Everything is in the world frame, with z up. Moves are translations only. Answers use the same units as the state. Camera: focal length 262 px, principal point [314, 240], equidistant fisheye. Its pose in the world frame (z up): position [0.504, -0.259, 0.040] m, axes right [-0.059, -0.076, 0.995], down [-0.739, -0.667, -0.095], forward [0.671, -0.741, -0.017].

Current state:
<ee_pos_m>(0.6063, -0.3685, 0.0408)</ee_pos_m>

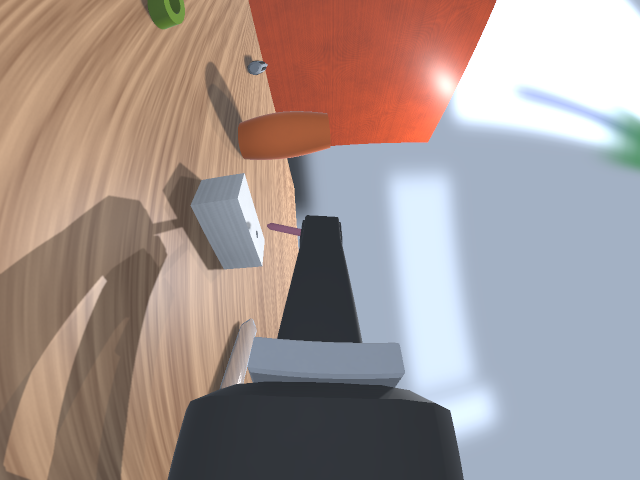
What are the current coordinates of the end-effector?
(0.6063, -0.3685, 0.0408)
